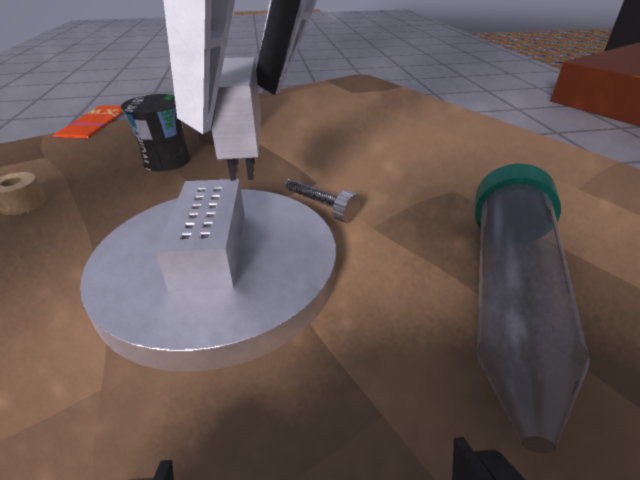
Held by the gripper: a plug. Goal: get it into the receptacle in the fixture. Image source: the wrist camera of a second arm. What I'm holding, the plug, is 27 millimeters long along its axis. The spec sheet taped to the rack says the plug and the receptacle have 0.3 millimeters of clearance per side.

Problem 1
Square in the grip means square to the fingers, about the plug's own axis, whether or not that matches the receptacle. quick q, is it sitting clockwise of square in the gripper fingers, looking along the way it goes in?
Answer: no
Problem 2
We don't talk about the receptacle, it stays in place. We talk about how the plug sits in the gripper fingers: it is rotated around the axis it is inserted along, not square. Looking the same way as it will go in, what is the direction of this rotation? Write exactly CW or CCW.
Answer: CCW
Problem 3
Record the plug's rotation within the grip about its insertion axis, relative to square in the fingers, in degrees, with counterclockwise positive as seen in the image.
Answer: +31°
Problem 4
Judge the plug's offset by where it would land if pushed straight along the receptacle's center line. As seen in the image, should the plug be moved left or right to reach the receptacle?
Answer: Left
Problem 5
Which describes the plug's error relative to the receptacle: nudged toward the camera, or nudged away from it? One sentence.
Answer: It's nudged away from the camera.
